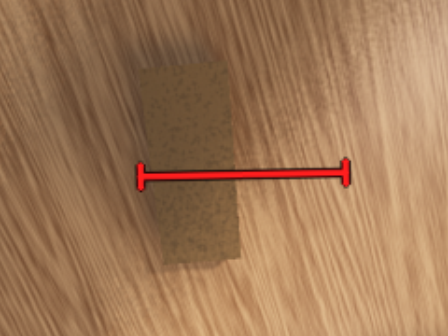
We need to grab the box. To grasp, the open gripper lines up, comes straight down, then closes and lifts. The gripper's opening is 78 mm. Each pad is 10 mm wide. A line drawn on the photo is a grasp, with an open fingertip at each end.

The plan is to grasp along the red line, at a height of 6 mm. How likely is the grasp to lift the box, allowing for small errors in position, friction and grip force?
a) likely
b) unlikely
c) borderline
a
